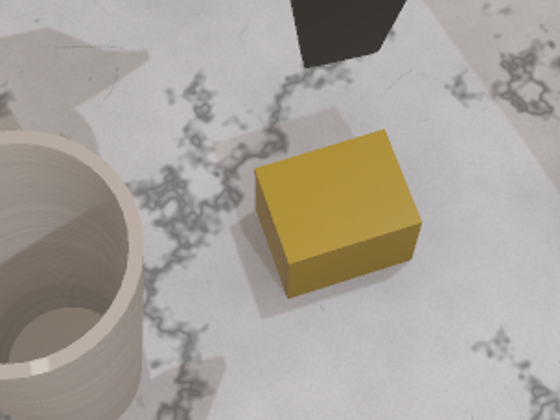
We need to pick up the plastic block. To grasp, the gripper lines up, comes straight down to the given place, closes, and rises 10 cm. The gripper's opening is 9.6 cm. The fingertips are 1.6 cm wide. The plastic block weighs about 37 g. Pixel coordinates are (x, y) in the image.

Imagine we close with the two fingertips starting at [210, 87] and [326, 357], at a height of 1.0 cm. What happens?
It's held firmly, and lifts cleanly.
